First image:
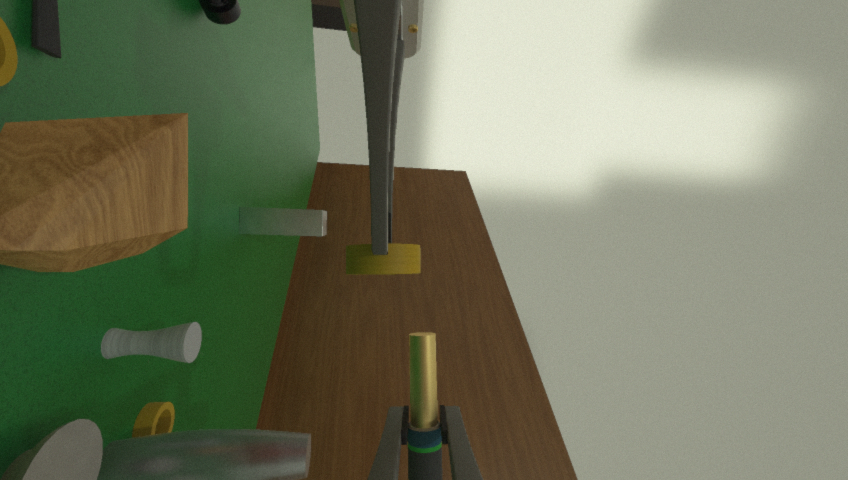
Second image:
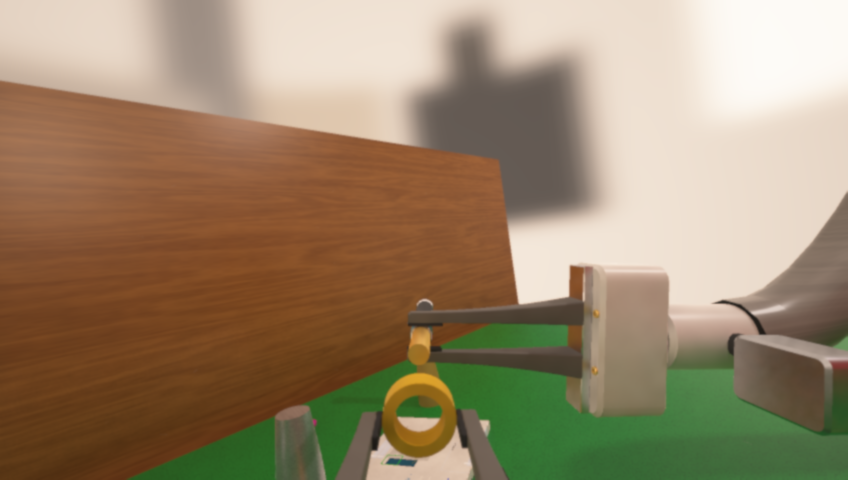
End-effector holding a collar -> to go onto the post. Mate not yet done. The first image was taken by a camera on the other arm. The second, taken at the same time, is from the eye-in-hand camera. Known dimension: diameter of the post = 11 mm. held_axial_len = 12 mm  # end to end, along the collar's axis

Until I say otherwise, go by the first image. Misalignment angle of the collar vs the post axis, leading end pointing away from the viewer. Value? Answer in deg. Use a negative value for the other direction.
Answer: 3

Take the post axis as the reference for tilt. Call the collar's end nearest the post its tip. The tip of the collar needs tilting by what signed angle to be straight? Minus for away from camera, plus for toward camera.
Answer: +3°

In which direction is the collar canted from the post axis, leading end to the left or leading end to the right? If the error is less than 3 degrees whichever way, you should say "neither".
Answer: neither
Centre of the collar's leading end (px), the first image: (383, 273)
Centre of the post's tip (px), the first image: (422, 334)
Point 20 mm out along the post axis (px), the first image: (421, 285)
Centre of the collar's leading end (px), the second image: (419, 407)
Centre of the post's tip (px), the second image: (418, 354)
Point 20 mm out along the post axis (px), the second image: (416, 368)
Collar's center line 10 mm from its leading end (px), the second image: (419, 418)
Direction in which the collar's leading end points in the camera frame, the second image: [-0.02, -0.01, 1.00]
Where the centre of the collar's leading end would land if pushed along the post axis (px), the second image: (421, 384)
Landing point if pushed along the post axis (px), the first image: (384, 335)

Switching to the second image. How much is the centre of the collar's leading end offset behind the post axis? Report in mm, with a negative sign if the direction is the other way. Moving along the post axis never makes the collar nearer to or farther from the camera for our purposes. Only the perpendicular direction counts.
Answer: 15.4

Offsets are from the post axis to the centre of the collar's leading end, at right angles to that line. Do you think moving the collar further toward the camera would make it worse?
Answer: No
